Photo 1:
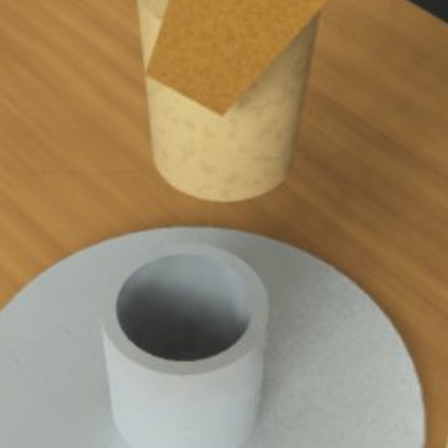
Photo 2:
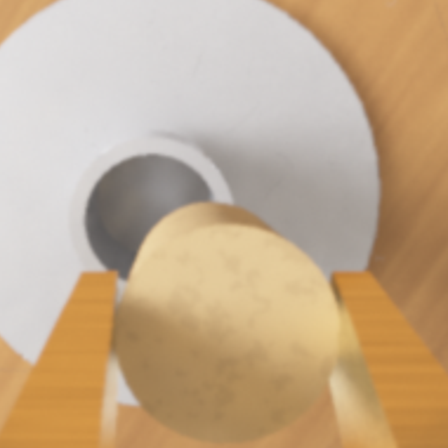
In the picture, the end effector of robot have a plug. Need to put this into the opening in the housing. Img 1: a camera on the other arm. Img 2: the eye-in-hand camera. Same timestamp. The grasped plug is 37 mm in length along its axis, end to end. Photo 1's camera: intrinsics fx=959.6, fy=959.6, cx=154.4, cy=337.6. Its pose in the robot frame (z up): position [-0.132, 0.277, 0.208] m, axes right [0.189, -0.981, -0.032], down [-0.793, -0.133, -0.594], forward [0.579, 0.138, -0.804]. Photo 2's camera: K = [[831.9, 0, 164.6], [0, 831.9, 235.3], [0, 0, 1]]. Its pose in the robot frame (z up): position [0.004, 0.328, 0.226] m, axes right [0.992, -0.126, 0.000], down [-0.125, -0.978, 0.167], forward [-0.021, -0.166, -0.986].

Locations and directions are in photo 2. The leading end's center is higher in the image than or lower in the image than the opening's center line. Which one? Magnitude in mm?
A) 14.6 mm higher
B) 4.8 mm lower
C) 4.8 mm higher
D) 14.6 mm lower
B
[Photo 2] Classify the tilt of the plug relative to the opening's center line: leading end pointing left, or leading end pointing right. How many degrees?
0°
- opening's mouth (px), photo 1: (184, 305)
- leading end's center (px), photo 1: (223, 150)
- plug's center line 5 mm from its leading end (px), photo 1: (224, 130)
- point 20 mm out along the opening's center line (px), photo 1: (183, 244)
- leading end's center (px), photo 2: (212, 277)
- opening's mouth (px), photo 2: (151, 221)
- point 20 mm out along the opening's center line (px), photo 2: (150, 236)
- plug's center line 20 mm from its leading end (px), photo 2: (219, 305)
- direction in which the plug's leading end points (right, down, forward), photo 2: [0.00, -0.17, 0.99]
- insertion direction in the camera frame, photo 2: [0.00, -0.17, 0.99]
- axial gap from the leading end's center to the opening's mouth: 36.6 mm
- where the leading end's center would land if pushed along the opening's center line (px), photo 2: (202, 242)
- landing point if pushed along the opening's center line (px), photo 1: (219, 272)
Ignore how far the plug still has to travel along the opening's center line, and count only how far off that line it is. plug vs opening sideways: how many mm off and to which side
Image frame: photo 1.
7.8 mm, right
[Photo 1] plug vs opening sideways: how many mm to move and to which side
7.8 mm, left
